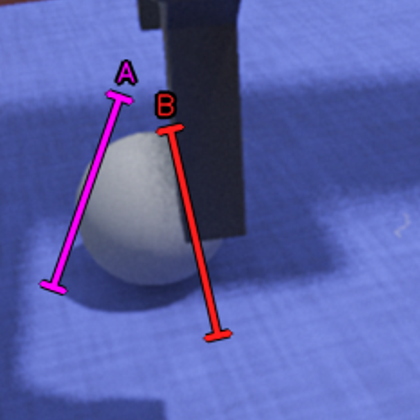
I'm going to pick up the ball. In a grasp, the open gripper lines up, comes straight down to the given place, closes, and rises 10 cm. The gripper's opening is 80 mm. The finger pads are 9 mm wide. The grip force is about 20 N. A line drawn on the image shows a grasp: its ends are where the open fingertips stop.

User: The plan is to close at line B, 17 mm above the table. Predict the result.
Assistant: It's held firmly, and lifts cleanly.
